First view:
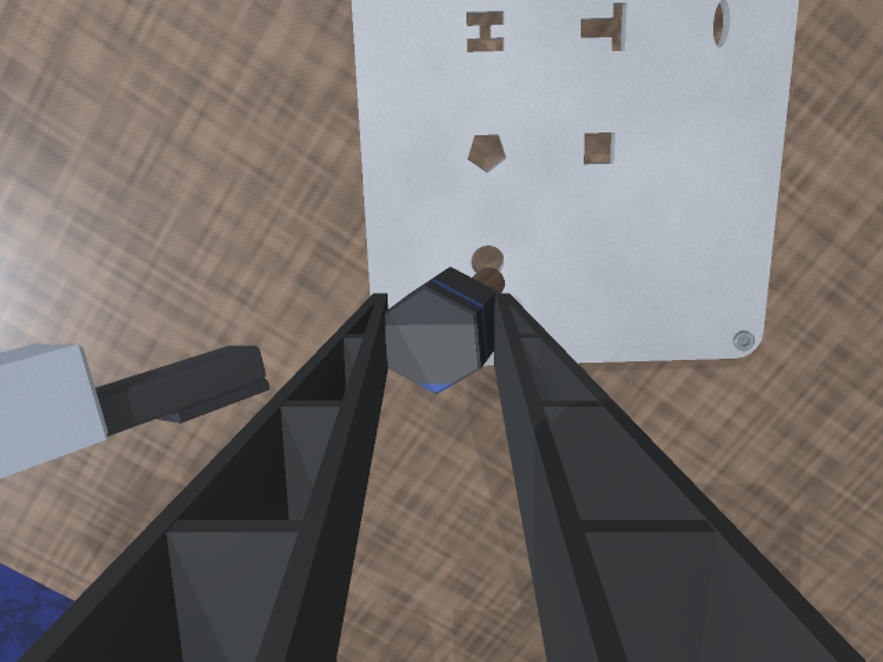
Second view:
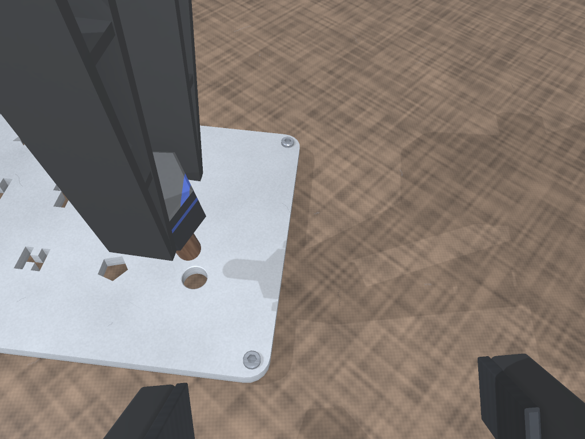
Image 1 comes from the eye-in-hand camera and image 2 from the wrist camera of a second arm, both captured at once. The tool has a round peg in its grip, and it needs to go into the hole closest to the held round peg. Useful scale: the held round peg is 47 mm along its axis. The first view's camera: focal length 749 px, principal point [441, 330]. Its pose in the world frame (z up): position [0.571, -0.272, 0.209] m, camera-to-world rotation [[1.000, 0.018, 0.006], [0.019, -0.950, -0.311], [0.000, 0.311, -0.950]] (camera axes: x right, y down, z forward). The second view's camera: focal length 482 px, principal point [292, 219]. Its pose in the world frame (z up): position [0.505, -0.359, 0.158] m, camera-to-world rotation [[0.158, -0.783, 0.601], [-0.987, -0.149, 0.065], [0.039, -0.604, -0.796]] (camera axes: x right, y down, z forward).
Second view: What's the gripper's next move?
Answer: Tilt the round peg's back end 8° to the right and 15° further from the camera, pivoting on its leading end. Move the round peg 1 mm further from the camera. Then guide it straight in.
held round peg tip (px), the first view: [489, 282]
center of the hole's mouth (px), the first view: [488, 261]
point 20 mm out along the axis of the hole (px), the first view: [493, 280]
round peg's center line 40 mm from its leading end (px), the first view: [441, 330]
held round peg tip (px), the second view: [188, 248]
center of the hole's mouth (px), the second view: [194, 277]
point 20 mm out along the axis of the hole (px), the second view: [186, 245]
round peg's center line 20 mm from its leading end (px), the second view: [173, 228]
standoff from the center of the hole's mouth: 19 mm
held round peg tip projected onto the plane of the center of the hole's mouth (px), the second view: [196, 279]
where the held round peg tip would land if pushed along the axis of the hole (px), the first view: [485, 264]
